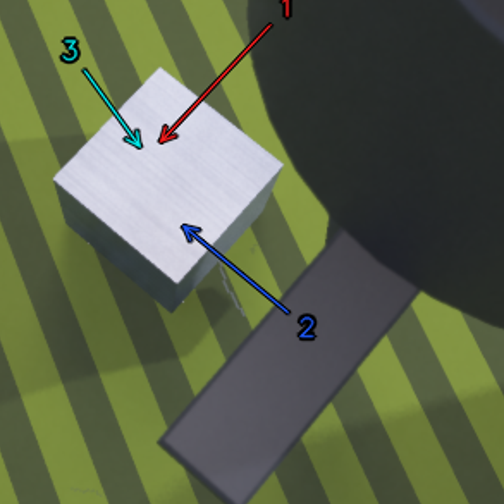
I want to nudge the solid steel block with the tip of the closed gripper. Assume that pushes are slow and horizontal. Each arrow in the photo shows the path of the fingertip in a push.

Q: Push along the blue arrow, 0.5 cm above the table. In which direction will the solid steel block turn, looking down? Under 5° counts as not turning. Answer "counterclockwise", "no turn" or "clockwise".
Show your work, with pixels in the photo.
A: The push goes from [288, 312] to [184, 226].
In the photo, it goes mostly left.
The center of mass is at [166, 196]. Projected to the push's height, it's at [164, 212].
The push's line passes through the center of mass.
Pushing left, through the center of mass, slides it with almost no turn.
Answer: no turn
